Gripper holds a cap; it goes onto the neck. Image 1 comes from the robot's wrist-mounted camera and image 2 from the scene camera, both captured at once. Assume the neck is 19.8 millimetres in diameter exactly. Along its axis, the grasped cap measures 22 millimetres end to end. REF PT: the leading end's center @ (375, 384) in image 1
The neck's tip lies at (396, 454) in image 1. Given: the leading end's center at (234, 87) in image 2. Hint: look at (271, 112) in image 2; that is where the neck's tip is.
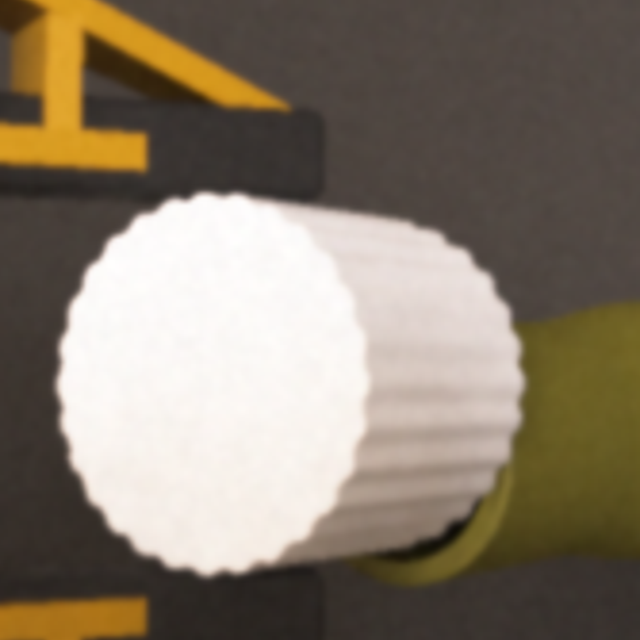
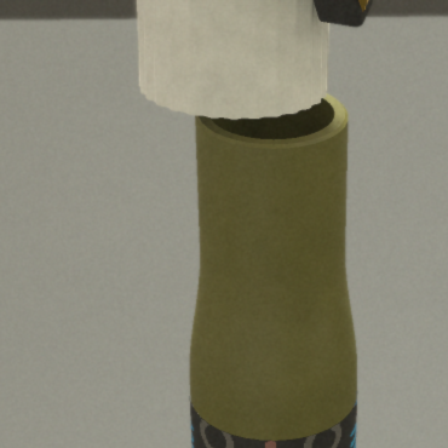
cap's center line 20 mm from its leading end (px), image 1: (218, 384)
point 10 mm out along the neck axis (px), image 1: (315, 462)
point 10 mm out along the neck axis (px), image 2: (271, 38)
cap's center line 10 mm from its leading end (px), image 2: (233, 10)
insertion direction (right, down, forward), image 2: [-0.05, 0.82, 0.58]
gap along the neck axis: 2 mm
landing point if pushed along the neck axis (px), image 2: (234, 104)
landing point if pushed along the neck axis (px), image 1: (394, 383)
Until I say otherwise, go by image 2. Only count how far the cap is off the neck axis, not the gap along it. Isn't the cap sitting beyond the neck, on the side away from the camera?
Yes
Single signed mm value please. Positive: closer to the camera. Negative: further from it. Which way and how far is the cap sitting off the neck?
-2
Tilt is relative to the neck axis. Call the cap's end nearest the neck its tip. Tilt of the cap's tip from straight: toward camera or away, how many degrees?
Toward, 5°
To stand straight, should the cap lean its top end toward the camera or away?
toward
